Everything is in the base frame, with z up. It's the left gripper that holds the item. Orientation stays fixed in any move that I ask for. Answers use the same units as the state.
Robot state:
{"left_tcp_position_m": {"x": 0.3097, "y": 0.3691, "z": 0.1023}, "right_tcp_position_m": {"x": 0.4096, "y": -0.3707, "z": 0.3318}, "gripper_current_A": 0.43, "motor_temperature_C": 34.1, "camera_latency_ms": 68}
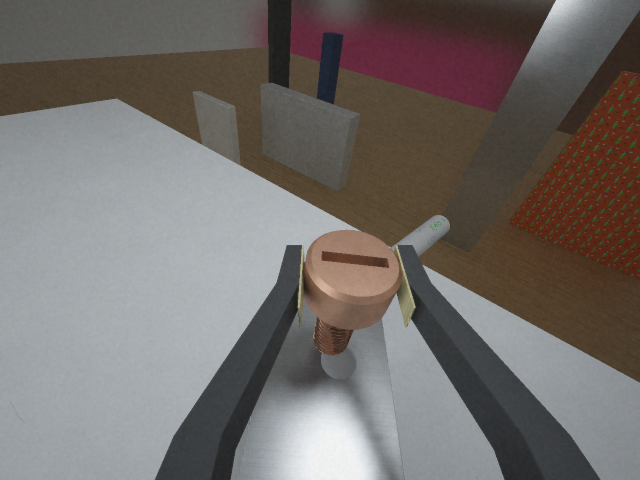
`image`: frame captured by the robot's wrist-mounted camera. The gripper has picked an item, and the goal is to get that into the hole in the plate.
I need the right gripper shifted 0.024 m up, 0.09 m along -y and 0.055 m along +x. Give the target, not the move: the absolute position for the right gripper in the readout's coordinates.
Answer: {"x": 0.4646, "y": -0.4607, "z": 0.3558}
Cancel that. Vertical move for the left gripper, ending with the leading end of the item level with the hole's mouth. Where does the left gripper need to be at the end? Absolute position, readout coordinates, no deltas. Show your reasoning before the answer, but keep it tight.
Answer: Now at {"x": 0.3097, "y": 0.3691, "z": 0.1023}
Move by {"x": 0.0000, "y": 0.0000, "z": -0.0117}
x: 0.3097 + 0.0000 = 0.3097
y: 0.3691 + 0.0000 = 0.3691
z: 0.1023 - 0.0117 = 0.0906
Answer: {"x": 0.3097, "y": 0.3691, "z": 0.0906}
